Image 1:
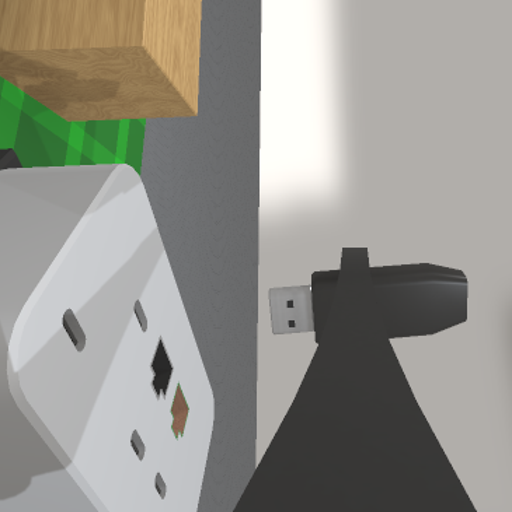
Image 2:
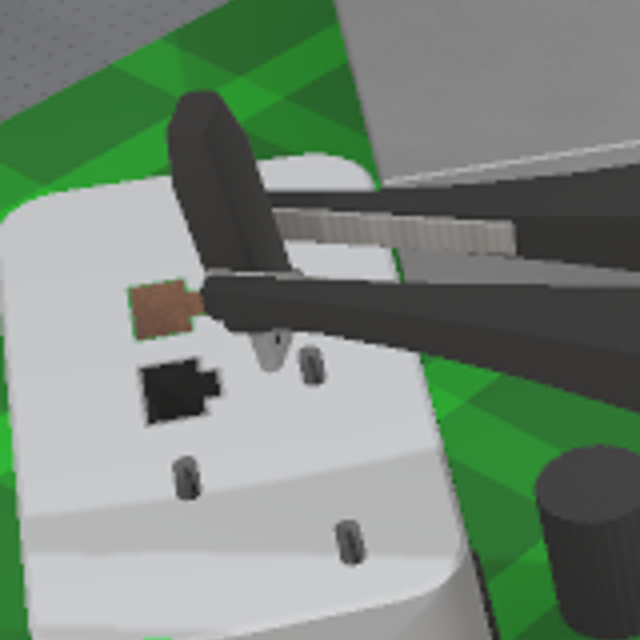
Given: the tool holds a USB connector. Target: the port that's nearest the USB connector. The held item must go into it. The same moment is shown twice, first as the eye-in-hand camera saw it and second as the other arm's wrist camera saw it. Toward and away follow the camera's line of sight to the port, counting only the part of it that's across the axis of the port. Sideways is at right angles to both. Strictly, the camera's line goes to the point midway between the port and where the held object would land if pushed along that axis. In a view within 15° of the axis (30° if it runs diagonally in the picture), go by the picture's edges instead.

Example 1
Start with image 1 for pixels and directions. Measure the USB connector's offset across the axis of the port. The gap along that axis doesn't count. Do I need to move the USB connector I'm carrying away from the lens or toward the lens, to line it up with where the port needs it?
I need to move it toward the lens.

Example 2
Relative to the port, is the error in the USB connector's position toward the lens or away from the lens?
Away from the lens

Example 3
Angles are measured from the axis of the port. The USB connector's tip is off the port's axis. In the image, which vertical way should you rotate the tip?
Up

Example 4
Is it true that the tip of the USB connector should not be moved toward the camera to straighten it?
Yes

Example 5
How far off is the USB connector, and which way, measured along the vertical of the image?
1 mm toward the top

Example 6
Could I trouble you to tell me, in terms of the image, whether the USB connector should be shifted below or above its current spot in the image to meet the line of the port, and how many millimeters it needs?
Below, 1 mm
